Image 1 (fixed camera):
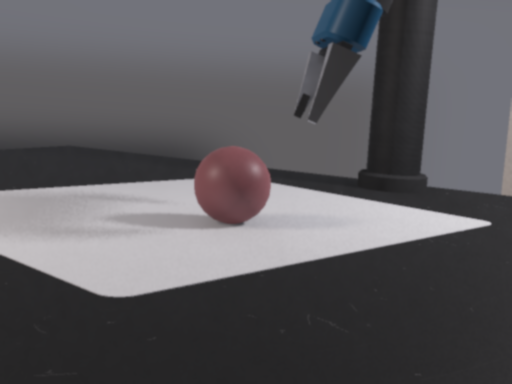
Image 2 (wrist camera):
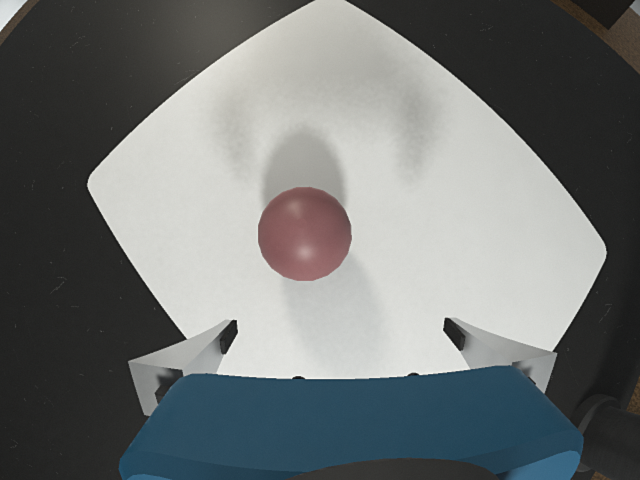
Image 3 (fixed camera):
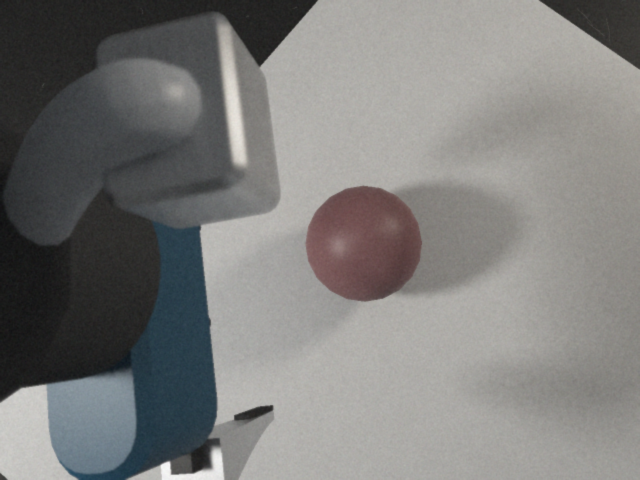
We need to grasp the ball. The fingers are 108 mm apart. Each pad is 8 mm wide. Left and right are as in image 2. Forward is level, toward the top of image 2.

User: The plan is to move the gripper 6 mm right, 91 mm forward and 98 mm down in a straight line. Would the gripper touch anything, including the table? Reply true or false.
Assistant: true
